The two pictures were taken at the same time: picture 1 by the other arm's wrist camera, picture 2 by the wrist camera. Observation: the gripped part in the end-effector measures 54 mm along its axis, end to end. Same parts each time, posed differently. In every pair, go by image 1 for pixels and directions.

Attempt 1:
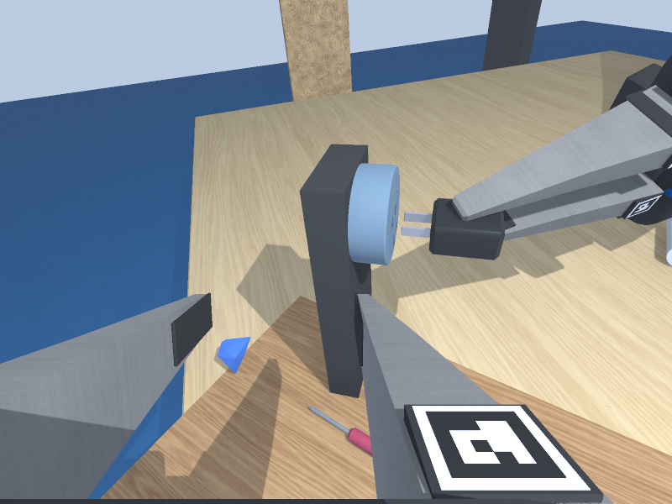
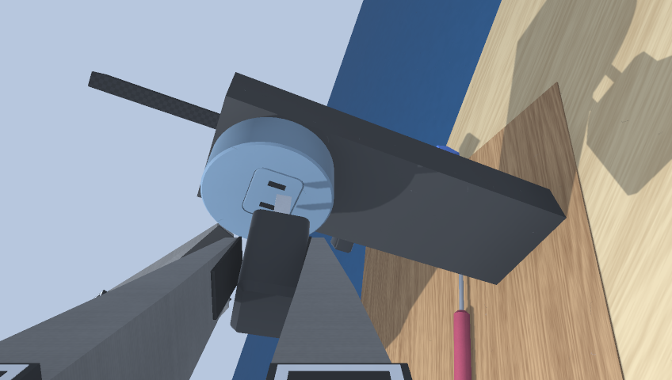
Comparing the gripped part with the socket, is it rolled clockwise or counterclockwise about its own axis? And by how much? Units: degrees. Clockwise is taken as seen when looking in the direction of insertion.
counterclockwise, 8°

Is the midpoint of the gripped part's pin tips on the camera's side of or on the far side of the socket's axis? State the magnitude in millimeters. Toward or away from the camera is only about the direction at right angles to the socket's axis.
far side, 2.6 mm
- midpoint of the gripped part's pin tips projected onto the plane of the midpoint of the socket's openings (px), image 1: [393, 222]

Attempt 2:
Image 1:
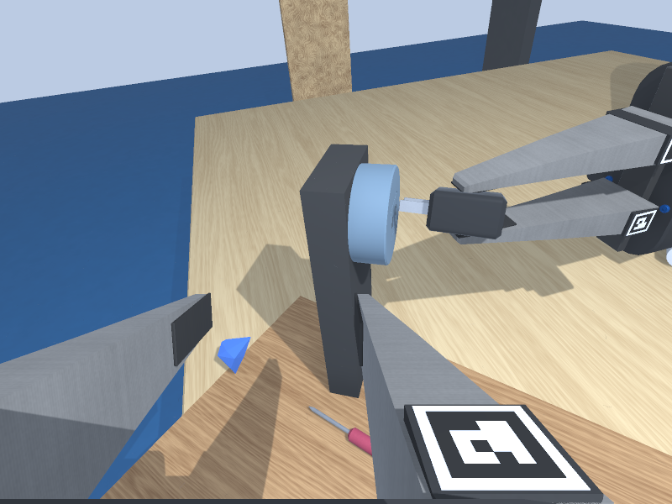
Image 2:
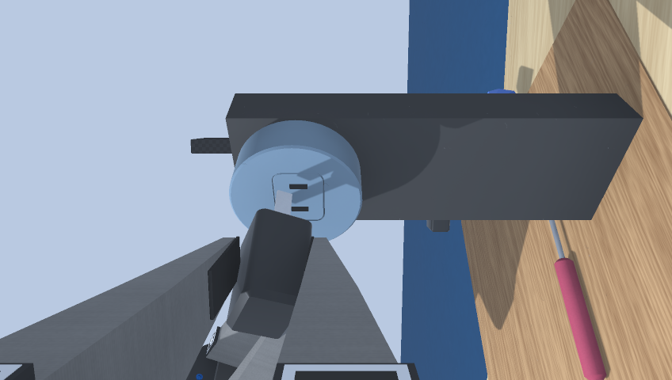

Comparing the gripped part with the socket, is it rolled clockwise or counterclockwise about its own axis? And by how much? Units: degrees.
clockwise, 23°

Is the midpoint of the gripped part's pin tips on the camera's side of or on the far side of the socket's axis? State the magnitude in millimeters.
camera's side, 3.2 mm
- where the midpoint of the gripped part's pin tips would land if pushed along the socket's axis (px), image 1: [394, 203]

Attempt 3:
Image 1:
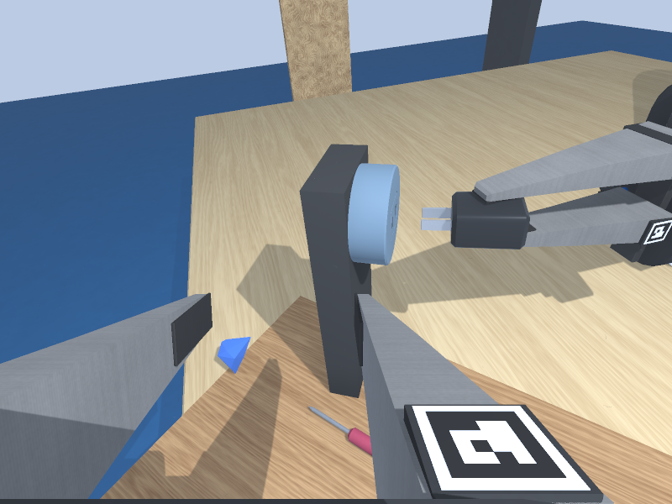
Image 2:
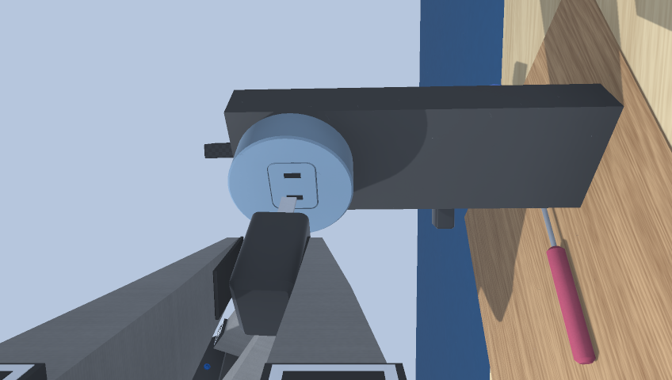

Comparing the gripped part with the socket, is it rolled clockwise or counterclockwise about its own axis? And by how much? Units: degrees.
0°

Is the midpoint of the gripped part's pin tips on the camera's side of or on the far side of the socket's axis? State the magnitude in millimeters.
far side, 0.2 mm
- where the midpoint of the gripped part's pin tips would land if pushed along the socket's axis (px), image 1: [393, 216]

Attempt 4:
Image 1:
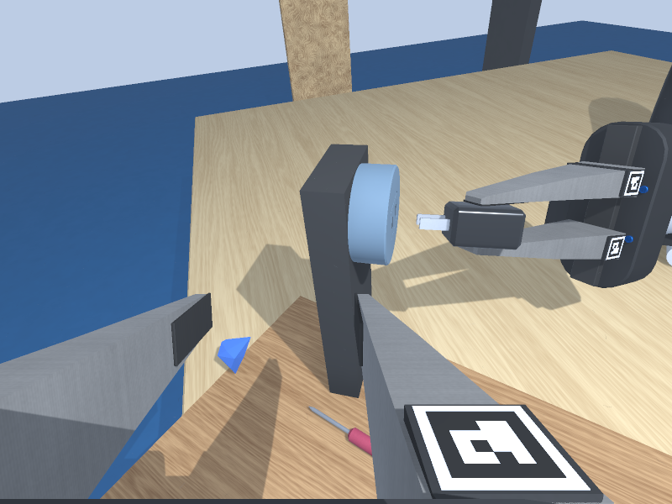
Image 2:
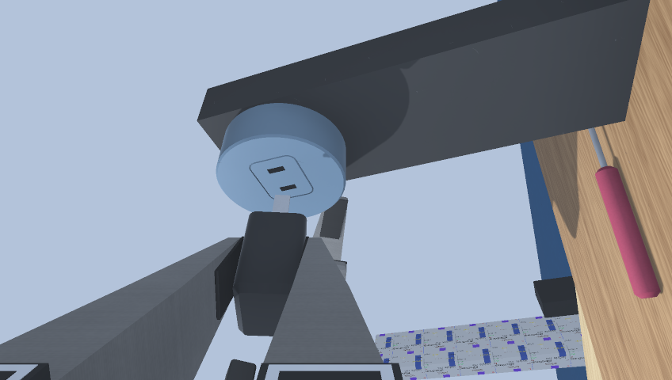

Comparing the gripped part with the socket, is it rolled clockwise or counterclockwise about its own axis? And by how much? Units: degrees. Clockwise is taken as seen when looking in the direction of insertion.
clockwise, 23°

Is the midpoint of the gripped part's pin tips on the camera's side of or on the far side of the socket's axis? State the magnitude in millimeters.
camera's side, 1.7 mm
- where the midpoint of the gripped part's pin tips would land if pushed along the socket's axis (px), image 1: [393, 219]

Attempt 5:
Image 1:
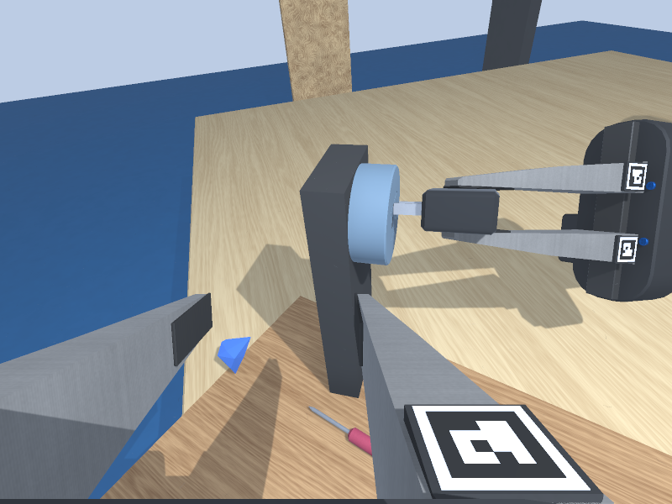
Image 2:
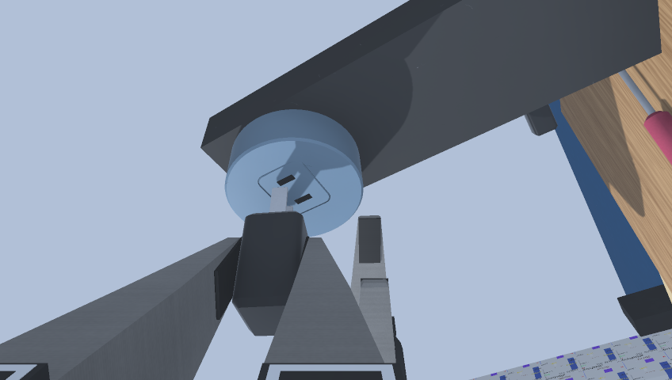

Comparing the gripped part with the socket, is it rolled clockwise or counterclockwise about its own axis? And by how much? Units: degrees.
clockwise, 25°

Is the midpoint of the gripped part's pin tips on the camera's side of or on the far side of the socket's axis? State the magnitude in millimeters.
camera's side, 3.4 mm
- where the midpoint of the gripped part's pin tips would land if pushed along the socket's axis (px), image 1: [394, 207]

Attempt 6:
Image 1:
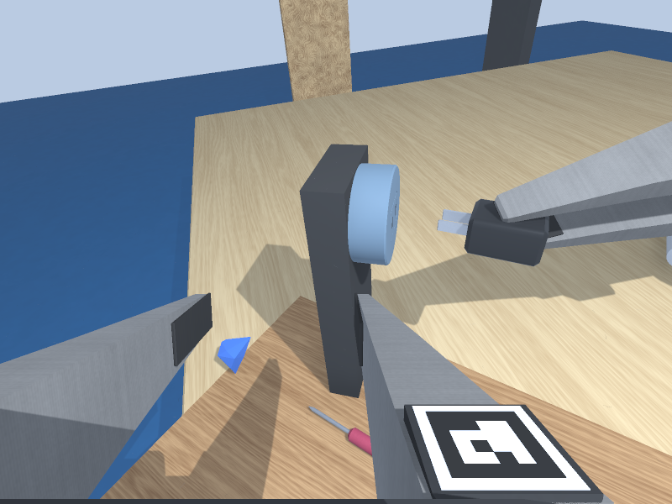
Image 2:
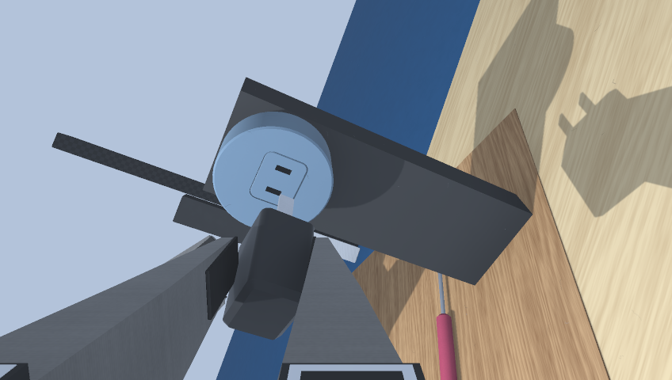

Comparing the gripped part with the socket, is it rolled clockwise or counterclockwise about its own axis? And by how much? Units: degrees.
clockwise, 3°

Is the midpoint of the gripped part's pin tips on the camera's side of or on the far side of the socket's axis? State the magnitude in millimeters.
far side, 2.7 mm
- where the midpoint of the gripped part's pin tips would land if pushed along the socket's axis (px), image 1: [394, 215]
